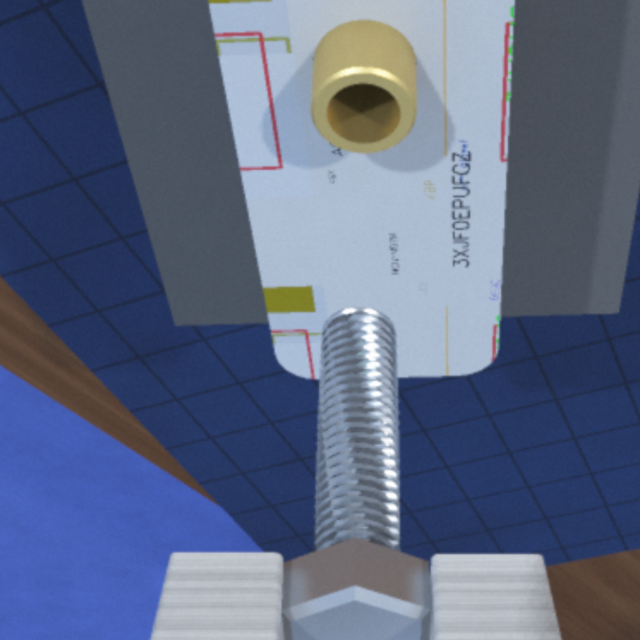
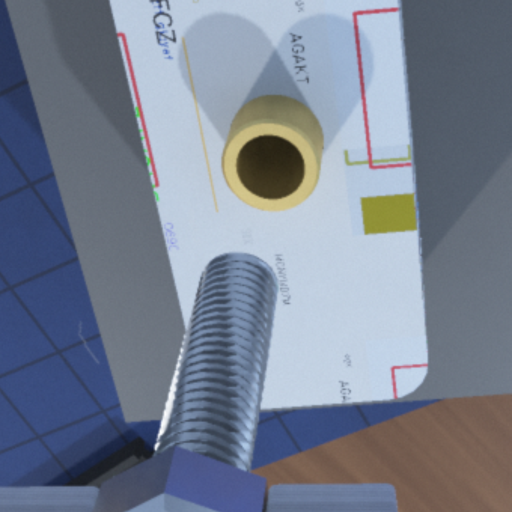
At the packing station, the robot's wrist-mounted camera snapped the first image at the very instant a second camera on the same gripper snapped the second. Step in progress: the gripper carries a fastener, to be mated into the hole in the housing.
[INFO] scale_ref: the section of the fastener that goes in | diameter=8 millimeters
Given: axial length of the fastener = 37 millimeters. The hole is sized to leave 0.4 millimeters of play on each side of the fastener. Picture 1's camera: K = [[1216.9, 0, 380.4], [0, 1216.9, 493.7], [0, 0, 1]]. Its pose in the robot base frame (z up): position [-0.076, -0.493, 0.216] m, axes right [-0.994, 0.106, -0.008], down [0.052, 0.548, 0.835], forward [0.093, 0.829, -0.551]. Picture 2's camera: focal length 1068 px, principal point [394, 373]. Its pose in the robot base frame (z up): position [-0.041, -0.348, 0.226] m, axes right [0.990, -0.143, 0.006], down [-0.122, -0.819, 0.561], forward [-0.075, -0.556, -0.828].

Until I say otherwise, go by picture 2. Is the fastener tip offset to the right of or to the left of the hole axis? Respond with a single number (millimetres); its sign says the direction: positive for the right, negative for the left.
-0.5
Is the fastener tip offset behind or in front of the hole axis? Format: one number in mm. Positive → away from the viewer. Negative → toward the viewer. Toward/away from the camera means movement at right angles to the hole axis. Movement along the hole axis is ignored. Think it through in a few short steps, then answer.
Picture 2: tip at [239, 283], hole at [270, 167]
Picture 1: tip at [358, 332], hole at [363, 114]
Let g be the gap along the axis, d the offset away from picture 2's camera, and s the offset to the right in picture 2
s ≈ -0.5 mm
In picture 2 it looks 11.8 mm out along the axis: 0.41 g + 0.91 d = 11.8
In picture 1 it looks 21.7 mm out along the axis: 0.63 g - 0.74 d - 0.21 s = 21.7
Solving: g = 32.4 mm, d = -1.6 mm
Final answer: -1.6
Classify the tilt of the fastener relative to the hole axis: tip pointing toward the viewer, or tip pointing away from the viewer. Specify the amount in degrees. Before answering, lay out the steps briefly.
If it were straight, the fastener would be seen about 30° from end-on
It's seen about 35° from end-on
Its rear end leans 35 - 30 = 5° away from the viewer, so its tip points toward the viewer
Final answer: Toward, 5°
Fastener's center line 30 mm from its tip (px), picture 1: [357, 570]
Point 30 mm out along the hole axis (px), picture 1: [359, 305]
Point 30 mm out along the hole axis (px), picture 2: [244, 284]
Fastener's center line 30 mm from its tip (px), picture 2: [194, 499]
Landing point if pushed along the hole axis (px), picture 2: [269, 156]
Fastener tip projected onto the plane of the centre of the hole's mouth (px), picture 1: [363, 124]
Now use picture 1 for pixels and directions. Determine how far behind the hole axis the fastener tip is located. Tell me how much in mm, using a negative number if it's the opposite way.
1.5
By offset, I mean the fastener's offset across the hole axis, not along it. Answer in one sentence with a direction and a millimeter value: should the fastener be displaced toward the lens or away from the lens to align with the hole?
It should be displaced 1.5 mm toward the lens.
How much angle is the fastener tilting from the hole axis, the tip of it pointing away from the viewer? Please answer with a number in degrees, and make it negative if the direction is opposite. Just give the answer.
5
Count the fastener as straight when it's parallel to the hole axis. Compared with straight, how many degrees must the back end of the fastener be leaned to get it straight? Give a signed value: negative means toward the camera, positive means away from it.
+5°
